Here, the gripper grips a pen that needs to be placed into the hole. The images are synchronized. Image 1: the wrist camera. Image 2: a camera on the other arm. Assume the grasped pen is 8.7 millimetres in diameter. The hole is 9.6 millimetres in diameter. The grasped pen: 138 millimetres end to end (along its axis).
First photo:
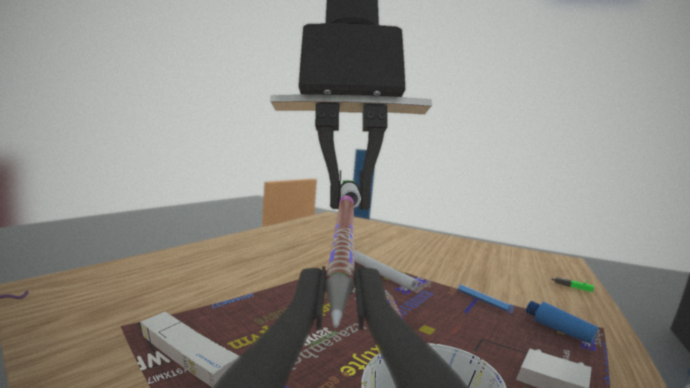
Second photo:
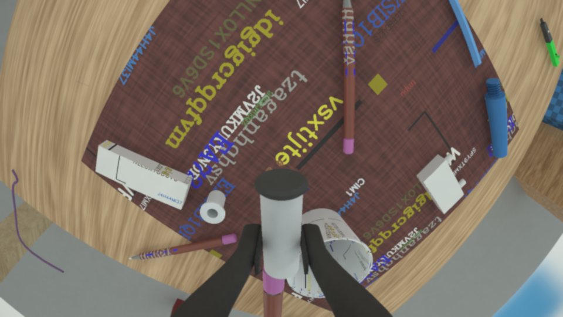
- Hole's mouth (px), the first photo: (350, 199)
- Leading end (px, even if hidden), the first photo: (346, 201)
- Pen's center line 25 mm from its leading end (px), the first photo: (345, 210)
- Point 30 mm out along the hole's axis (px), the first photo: (352, 208)
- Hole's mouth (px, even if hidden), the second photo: (281, 266)
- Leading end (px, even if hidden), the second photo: (274, 266)
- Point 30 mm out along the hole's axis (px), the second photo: (281, 309)
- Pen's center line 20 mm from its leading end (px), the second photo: (273, 295)
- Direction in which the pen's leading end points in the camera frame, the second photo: [0.04, -0.91, -0.42]
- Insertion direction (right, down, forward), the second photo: [0.00, -0.92, -0.40]
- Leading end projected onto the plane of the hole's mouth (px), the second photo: (274, 263)
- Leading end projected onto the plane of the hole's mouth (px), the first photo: (346, 201)

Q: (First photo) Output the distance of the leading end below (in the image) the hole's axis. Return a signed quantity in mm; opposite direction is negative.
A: 2

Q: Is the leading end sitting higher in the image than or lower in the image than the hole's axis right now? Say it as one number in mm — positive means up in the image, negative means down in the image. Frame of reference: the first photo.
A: -2

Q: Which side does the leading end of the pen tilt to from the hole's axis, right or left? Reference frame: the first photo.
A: Right

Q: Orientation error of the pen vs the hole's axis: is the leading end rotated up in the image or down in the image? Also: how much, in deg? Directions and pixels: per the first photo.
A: Up, 1.1°

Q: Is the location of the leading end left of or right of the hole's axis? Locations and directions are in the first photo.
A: Left
